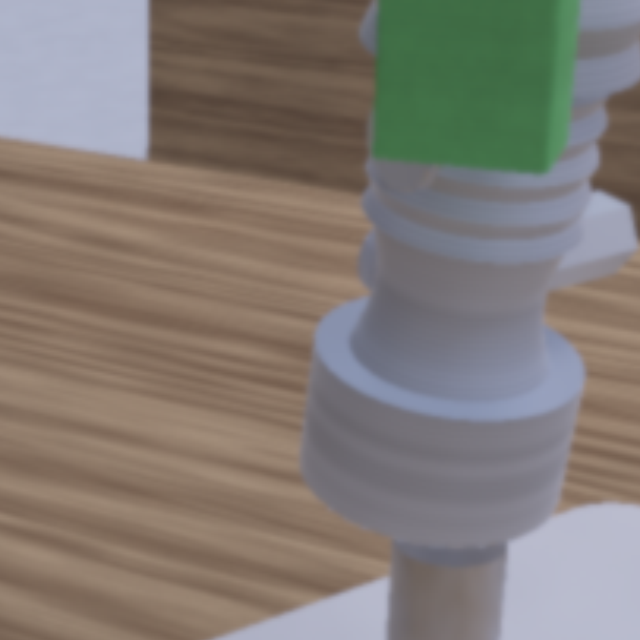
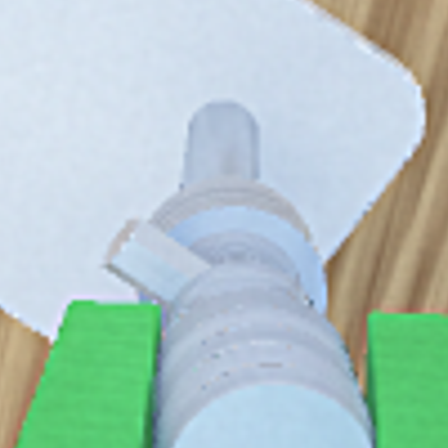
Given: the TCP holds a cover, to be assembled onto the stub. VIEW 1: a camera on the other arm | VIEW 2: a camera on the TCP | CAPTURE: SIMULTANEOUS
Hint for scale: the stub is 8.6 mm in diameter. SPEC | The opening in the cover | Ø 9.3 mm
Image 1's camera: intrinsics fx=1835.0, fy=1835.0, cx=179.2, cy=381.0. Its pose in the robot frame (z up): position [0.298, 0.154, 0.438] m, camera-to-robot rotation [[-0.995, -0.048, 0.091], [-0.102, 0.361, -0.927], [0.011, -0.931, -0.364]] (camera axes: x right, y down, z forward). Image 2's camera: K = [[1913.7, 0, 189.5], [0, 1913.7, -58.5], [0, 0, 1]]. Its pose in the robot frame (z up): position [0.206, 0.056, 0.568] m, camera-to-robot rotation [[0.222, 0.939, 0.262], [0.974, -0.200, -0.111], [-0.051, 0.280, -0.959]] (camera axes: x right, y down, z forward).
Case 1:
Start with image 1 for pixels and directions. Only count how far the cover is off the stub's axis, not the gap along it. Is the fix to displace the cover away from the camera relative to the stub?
Yes
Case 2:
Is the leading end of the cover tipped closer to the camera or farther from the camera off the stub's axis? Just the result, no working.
Farther
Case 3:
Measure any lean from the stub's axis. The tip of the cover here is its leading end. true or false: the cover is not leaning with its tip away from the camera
false
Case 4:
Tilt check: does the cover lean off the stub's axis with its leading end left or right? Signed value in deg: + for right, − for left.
-5.0
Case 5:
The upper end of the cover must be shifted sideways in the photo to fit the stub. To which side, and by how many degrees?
Left, 5.0°
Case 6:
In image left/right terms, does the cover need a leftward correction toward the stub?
No
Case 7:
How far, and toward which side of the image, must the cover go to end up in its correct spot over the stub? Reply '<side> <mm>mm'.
right 2mm
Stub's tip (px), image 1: (449, 540)
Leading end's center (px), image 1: (427, 476)
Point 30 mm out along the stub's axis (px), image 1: (478, 147)
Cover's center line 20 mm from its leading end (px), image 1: (470, 227)
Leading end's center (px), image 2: (225, 262)
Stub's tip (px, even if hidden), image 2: (214, 225)
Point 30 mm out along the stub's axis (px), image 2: (202, 360)
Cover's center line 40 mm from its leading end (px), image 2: (258, 422)
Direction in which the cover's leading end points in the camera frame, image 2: [-0.05, -0.18, 0.98]
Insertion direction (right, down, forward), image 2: [0.05, -0.28, 0.96]
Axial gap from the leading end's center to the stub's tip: 6 mm
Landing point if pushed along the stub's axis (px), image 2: (227, 239)
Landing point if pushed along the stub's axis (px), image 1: (423, 544)
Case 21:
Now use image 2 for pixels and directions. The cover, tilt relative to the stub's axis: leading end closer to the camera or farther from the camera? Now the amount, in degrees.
Farther, 6.6 degrees
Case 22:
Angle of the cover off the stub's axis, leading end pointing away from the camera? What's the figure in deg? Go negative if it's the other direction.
6.6
